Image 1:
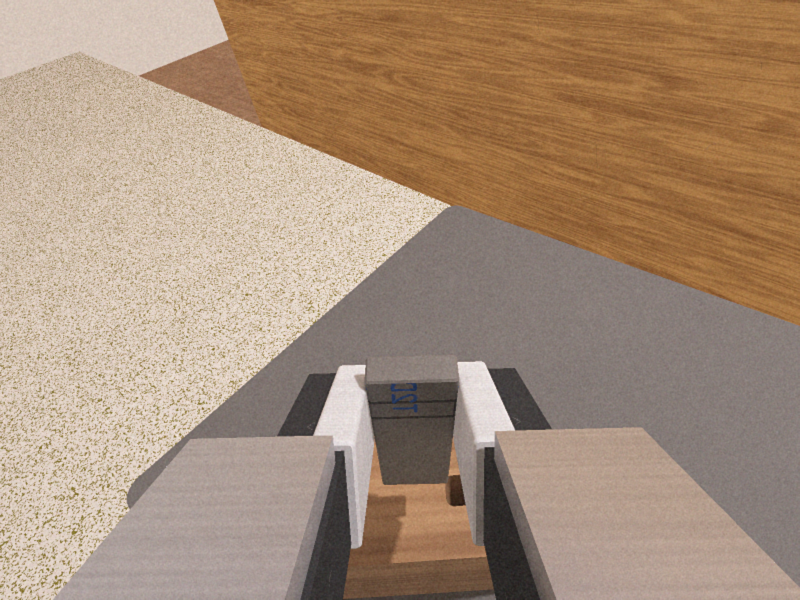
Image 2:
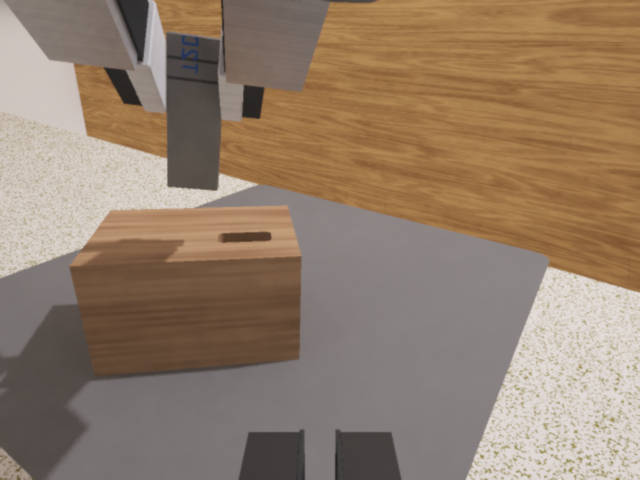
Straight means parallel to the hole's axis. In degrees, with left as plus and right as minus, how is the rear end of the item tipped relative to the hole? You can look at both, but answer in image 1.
-6°
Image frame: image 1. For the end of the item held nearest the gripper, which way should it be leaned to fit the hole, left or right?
left
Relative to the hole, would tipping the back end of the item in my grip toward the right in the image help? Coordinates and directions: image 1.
No
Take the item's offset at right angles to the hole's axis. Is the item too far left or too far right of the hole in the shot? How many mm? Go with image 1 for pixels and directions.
Left, 20.2 mm
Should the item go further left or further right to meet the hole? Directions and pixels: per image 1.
right
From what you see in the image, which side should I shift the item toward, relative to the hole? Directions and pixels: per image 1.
The right
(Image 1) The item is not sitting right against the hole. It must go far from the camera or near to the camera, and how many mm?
Far from the camera, by 1.7 mm.
